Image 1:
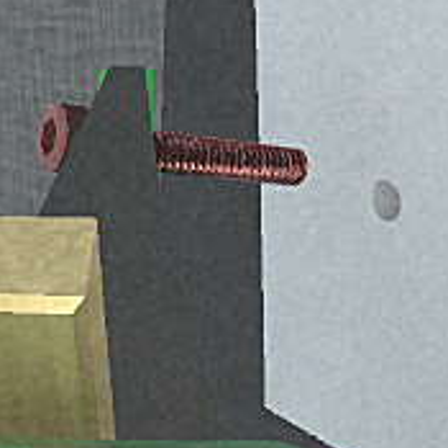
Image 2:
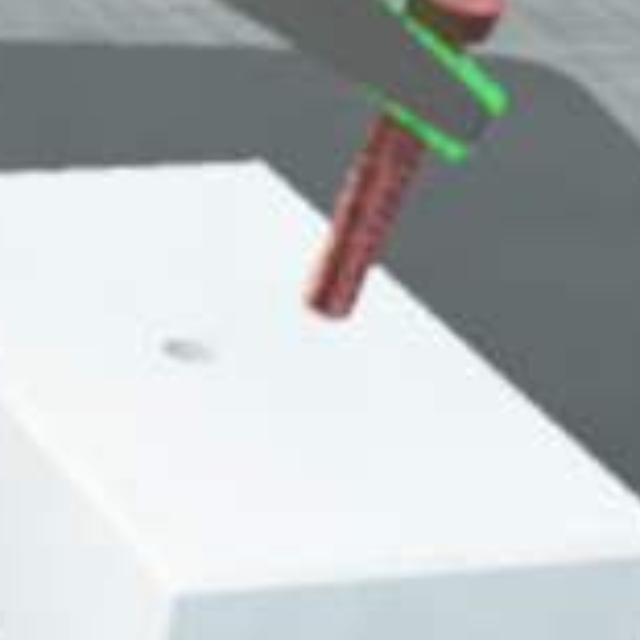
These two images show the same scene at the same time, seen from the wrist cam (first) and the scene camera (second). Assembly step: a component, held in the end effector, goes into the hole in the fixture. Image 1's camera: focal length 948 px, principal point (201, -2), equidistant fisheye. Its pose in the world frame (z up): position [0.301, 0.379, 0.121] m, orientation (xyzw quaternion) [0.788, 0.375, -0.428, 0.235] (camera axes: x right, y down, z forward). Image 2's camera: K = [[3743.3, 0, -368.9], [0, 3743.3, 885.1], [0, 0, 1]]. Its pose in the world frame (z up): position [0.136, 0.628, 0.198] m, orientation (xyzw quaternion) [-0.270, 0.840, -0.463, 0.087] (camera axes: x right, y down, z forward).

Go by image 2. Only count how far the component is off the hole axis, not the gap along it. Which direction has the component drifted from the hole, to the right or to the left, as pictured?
It has drifted to the right.
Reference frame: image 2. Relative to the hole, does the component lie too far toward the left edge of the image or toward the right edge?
It lies too far toward the right edge.
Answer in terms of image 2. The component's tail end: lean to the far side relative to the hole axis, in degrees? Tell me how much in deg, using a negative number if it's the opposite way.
-10.9
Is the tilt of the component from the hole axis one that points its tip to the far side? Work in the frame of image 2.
Yes
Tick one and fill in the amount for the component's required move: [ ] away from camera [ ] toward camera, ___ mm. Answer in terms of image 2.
Toward camera, 3.5 mm
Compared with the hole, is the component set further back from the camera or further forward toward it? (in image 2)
Further back
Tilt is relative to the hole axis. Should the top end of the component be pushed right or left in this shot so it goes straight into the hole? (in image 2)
Left.
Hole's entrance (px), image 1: (386, 200)
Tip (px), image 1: (297, 167)
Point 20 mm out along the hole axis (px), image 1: (277, 226)
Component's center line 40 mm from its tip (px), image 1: (56, 137)
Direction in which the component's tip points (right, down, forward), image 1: [0.85, 0.19, 0.50]
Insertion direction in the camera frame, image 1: [0.85, -0.05, 0.52]
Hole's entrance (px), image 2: (190, 351)
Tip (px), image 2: (326, 305)
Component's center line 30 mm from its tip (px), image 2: (424, 72)
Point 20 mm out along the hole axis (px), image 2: (226, 178)
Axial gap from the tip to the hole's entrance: 6.6 mm
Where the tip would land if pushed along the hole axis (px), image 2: (313, 361)
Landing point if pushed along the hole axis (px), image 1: (330, 161)
